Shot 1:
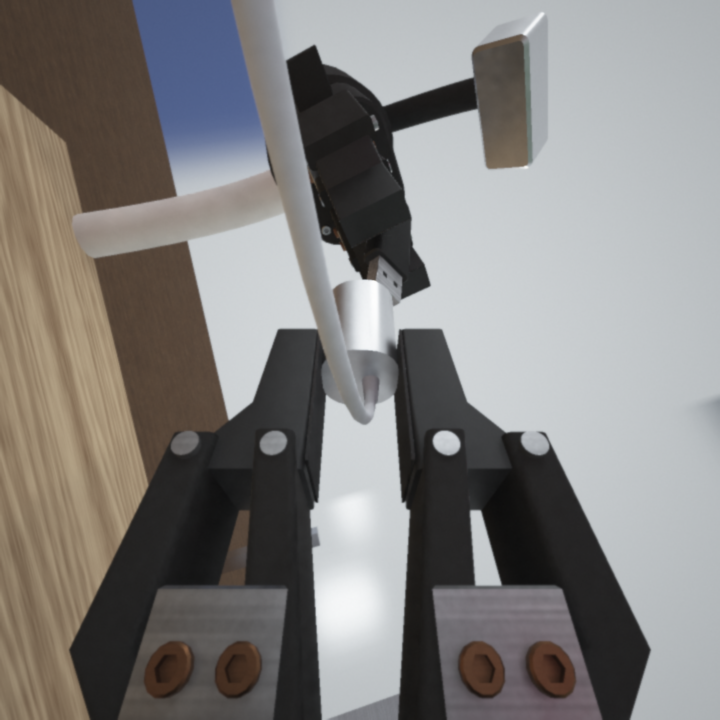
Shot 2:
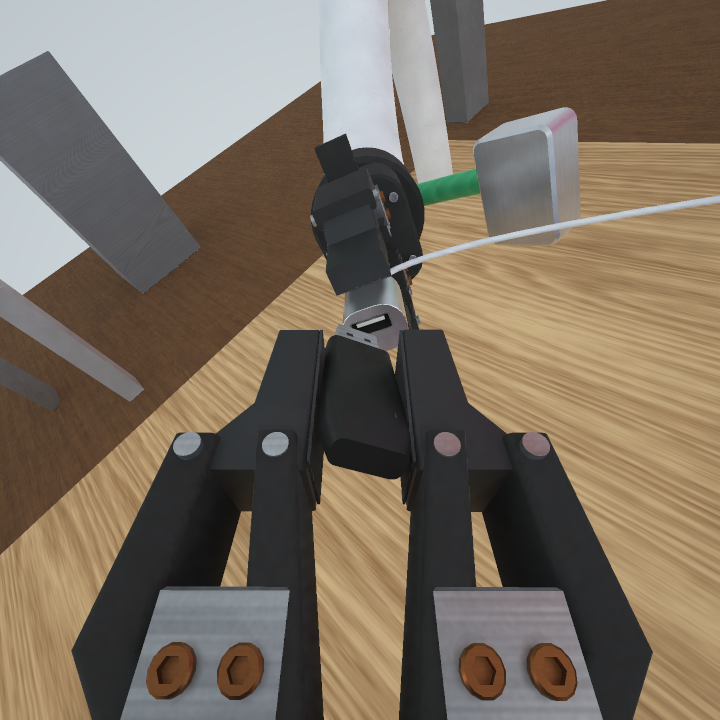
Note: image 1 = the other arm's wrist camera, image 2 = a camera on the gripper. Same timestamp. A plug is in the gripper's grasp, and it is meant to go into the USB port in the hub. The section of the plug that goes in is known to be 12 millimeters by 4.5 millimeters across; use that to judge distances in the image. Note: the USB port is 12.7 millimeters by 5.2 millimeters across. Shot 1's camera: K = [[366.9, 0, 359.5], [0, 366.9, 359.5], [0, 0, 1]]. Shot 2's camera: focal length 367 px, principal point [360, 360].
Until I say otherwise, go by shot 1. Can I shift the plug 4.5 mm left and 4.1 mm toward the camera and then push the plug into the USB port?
Not yet. Tilt the plug's back end 7° left and 6° away from the camera, pivoting on its tip. Twist it 43° counterclockwise, as seen from its back end. Then make that move, and push it straight in.
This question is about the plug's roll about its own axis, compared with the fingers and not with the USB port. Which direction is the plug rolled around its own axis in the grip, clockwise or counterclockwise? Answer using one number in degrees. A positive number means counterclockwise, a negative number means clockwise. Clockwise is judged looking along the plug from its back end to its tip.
-21
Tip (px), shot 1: [383, 295]
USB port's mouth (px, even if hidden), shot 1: [368, 311]
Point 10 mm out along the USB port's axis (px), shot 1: [368, 289]
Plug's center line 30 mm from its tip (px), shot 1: [389, 235]
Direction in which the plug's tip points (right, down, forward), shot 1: [-0.11, 0.82, -0.57]
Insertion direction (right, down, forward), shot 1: [0.00, 0.76, -0.65]
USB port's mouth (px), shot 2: [371, 325]
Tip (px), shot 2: [354, 336]
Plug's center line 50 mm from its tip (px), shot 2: [367, 449]
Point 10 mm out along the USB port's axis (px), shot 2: [372, 341]
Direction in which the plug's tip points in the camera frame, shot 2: [-0.06, -0.46, 0.89]
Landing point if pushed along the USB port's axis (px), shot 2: [355, 316]
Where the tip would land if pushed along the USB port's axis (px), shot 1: [385, 321]
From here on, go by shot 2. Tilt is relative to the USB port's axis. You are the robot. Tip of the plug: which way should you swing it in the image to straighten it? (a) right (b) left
a
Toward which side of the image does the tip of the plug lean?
Left
